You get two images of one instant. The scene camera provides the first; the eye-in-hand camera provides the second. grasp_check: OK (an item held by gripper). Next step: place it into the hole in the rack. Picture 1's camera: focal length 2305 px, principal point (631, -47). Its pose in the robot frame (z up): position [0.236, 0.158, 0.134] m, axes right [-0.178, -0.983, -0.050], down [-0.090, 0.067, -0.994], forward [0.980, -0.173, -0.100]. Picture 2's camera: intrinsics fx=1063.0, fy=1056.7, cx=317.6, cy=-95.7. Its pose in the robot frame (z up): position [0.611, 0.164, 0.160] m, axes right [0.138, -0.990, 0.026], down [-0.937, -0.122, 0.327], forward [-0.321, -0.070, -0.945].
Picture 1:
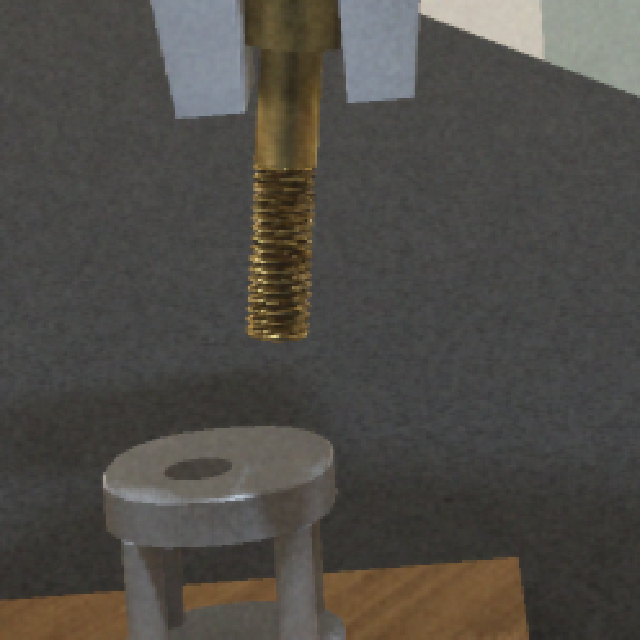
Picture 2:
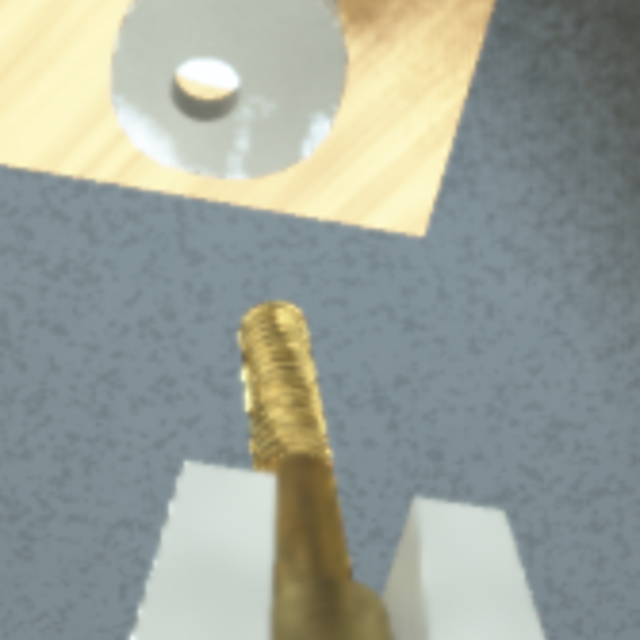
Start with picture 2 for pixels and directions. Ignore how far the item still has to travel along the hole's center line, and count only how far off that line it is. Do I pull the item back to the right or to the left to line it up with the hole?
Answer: left
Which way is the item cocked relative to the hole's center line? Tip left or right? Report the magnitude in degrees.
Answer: left, 7°
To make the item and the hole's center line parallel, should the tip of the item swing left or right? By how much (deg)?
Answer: right, 7°
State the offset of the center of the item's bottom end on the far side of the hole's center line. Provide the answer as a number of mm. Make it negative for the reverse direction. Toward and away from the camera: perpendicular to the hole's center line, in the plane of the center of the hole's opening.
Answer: 18.2
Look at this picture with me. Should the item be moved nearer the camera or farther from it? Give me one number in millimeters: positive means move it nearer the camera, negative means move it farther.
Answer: +18.2 mm
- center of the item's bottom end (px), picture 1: (277, 334)
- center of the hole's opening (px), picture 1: (198, 469)
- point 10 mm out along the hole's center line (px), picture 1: (193, 395)
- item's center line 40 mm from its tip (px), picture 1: (293, 18)
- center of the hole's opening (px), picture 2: (205, 91)
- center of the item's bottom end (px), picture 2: (272, 326)
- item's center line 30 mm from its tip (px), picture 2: (306, 559)
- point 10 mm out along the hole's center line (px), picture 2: (198, 131)
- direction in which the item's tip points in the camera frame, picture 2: [-0.14, -0.33, 0.93]
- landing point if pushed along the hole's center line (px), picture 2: (274, 214)
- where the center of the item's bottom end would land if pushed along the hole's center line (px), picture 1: (288, 502)
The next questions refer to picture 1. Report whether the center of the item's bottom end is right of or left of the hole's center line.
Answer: right
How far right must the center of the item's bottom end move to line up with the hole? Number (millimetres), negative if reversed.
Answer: -11.2
